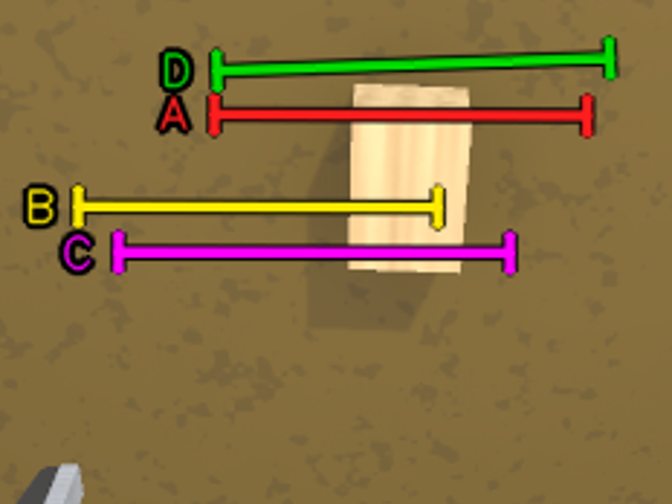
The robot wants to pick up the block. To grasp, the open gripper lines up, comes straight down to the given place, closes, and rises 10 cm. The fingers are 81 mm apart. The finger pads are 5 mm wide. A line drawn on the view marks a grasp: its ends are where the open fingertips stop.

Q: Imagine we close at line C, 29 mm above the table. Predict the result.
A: The fingers miss it, and close on air.
